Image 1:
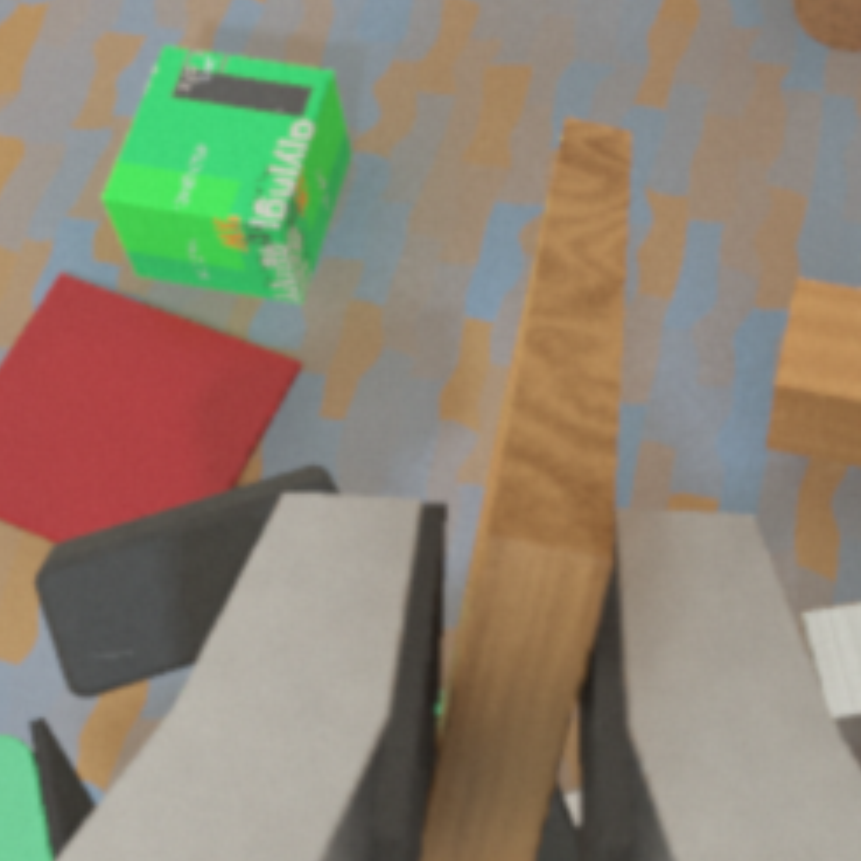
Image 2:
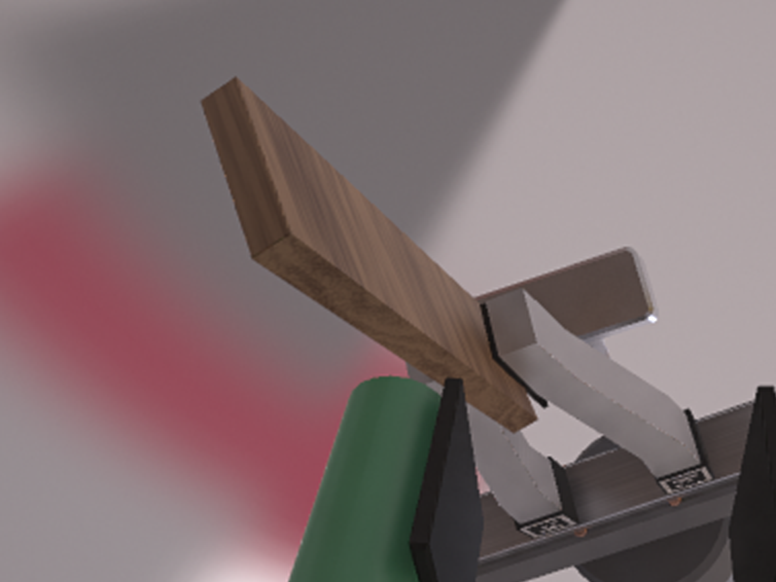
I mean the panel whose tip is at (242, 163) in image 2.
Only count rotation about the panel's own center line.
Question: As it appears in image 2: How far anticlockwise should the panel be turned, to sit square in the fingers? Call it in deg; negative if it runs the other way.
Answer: -9

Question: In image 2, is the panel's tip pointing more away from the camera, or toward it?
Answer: toward
